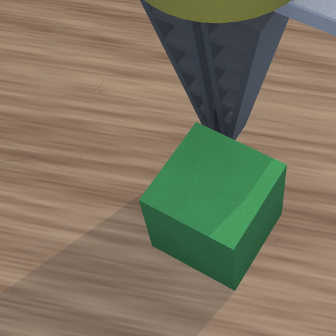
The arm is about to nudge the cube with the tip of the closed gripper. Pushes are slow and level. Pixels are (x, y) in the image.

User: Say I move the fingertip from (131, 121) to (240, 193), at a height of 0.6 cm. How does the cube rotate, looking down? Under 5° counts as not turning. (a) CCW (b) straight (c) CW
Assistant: c
